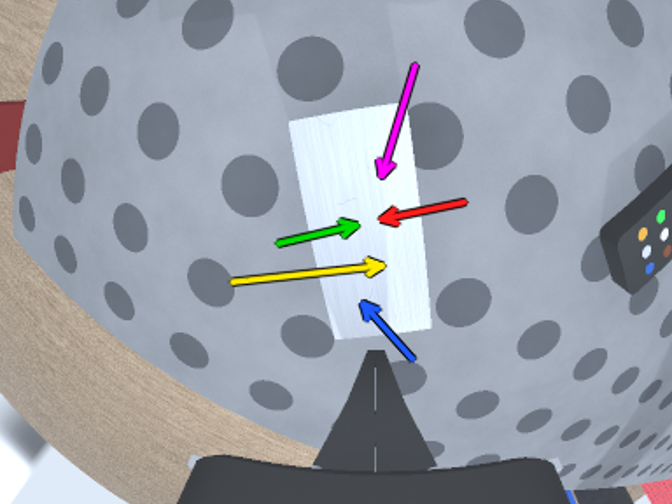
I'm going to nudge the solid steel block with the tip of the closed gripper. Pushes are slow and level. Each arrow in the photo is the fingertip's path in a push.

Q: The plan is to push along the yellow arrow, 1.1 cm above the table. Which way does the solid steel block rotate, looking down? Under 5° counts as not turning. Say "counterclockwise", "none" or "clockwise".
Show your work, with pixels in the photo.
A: The push goes from (232, 281) to (381, 265).
In the photo, it goes mostly right.
The center of mass is at (367, 226).
The push's line passes below the center of mass.
Pushing right, below the center of mass, turns it counterclockwise.
Answer: counterclockwise
